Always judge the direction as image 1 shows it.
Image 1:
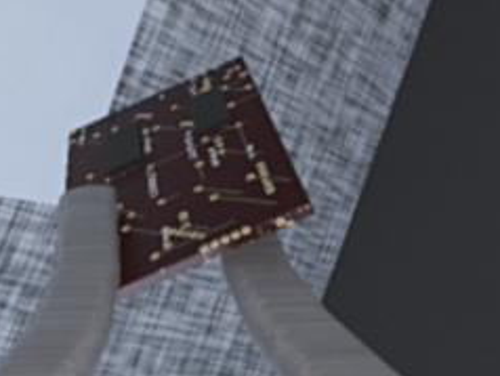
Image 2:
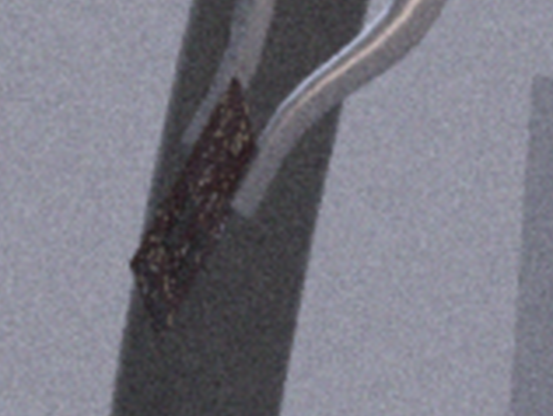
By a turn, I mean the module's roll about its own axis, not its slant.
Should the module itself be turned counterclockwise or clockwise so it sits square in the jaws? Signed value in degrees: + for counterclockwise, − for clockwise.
-24.0
